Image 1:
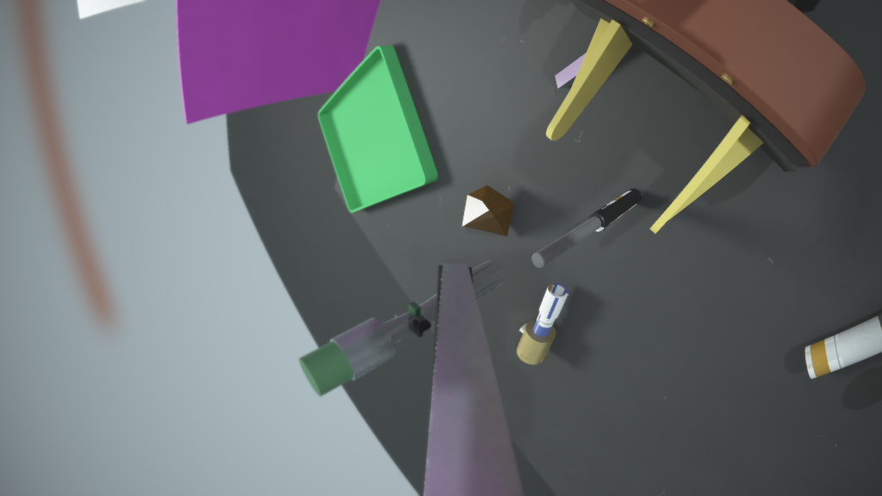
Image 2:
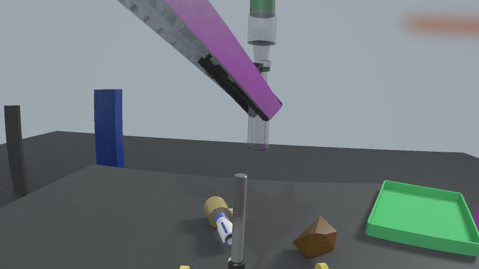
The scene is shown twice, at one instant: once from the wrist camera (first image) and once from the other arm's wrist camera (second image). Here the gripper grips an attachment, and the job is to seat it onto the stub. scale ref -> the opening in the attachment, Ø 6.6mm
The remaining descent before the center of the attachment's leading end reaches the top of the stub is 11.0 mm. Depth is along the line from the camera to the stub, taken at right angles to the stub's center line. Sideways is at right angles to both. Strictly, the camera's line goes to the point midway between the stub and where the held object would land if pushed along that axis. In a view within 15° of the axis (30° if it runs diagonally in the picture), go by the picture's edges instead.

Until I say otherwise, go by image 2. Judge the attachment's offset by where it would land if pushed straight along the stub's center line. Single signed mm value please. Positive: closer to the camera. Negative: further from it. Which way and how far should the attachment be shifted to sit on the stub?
10.9

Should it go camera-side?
Yes.

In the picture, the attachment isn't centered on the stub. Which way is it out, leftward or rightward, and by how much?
Rightward, 7.5 mm

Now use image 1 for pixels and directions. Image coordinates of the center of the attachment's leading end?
[494, 272]

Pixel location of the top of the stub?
[537, 261]

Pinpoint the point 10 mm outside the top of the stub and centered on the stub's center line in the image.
[521, 271]

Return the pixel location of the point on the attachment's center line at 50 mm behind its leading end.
[387, 334]

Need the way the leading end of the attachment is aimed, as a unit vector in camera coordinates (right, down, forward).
[0.74, -0.35, 0.57]

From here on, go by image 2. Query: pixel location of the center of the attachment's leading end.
[257, 148]

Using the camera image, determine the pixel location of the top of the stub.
[240, 175]

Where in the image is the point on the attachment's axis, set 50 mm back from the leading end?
[261, 47]

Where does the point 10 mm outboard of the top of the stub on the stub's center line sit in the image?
[241, 154]

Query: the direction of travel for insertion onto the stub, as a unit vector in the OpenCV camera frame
[-0.04, 0.99, 0.16]

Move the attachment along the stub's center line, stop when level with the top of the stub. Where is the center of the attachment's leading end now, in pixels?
[256, 169]

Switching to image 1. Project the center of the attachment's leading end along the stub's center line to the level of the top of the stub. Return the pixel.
[512, 262]
